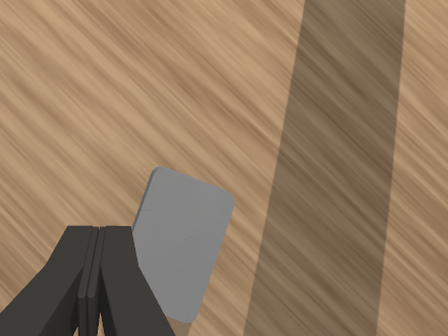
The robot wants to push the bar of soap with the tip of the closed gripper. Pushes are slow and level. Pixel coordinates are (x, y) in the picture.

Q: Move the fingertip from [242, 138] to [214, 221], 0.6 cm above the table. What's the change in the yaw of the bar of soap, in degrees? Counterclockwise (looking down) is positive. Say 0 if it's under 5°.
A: -17
